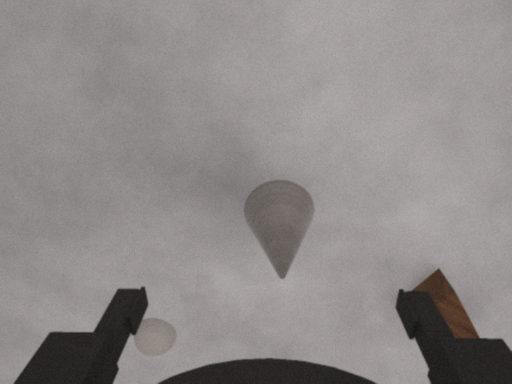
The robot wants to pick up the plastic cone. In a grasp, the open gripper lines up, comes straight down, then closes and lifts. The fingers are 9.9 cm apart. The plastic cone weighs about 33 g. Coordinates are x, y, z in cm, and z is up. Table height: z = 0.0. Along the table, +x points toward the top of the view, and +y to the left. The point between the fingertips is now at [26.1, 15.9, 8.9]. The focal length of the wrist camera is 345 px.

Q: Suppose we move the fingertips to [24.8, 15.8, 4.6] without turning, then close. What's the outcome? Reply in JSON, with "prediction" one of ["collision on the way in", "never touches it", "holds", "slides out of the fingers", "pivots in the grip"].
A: {"prediction": "holds"}

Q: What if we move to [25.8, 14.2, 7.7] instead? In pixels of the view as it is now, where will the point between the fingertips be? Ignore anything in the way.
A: [308, 283]

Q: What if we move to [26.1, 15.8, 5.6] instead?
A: [271, 248]

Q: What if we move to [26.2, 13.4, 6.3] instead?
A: [322, 256]

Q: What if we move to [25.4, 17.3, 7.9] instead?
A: [237, 292]

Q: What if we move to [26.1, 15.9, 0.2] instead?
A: [270, 196]

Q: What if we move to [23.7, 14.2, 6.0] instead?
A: [301, 291]

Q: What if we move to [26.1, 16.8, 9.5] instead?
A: [244, 306]

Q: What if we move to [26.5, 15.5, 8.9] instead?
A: [279, 290]
